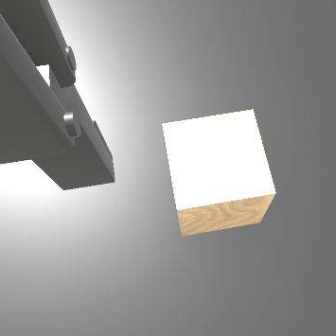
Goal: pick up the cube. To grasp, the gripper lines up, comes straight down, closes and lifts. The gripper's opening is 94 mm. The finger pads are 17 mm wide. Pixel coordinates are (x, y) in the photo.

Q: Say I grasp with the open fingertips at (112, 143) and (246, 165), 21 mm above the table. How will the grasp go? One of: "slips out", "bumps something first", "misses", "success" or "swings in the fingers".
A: bumps something first
